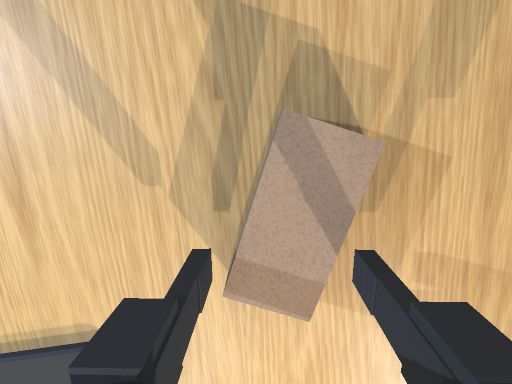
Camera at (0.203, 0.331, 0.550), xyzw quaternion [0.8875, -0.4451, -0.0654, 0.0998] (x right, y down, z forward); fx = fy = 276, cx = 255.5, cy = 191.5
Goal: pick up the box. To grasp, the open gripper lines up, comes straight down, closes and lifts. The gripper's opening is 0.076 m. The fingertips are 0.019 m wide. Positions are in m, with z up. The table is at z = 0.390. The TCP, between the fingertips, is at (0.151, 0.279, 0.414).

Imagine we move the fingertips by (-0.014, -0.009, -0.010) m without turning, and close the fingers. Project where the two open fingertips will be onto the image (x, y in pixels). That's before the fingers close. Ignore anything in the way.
(214, 281) and (343, 282)

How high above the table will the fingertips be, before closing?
0.014 m

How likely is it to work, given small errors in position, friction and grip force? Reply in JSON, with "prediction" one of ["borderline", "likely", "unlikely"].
{"prediction": "likely"}
